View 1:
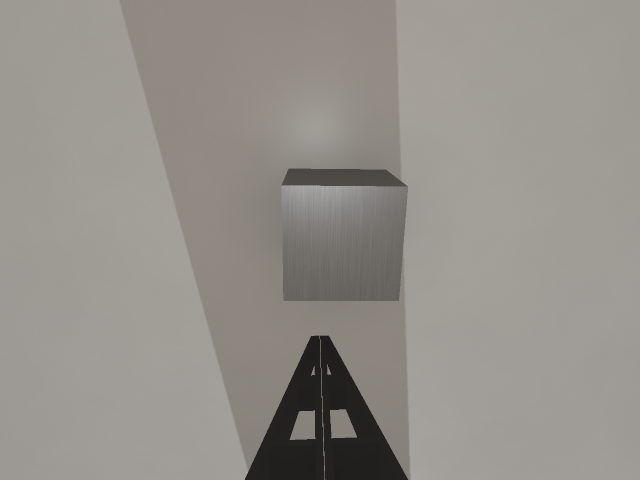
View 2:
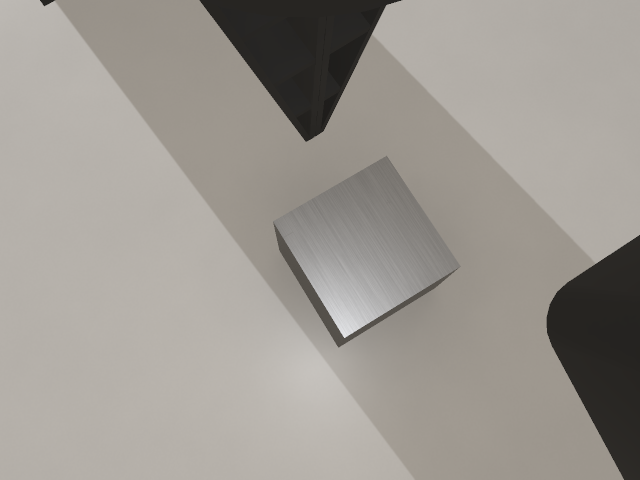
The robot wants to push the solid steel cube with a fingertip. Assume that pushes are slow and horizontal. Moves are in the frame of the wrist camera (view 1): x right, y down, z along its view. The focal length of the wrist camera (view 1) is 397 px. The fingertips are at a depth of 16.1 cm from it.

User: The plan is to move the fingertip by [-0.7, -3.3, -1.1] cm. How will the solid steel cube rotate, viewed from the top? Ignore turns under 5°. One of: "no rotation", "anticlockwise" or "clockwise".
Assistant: clockwise
